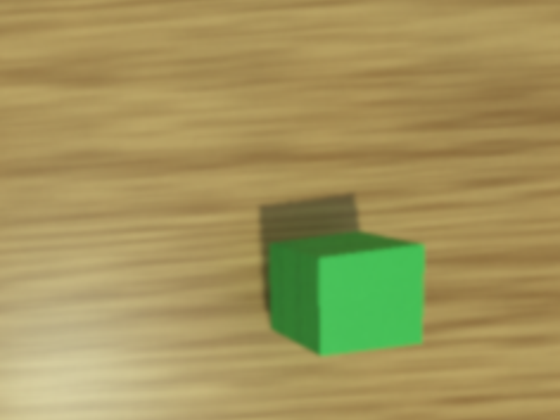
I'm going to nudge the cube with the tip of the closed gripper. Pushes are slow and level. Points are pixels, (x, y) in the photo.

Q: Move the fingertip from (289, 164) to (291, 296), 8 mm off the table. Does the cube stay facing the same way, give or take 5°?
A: No.
